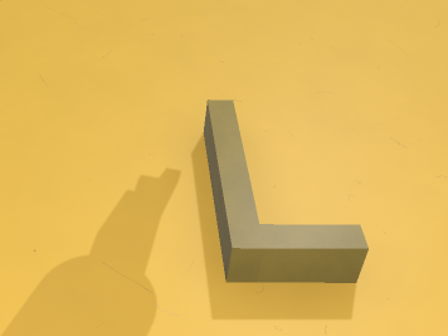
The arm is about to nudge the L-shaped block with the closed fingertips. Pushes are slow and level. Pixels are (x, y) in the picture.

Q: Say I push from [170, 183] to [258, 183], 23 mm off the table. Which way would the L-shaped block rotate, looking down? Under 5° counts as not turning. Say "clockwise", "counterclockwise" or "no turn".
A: clockwise
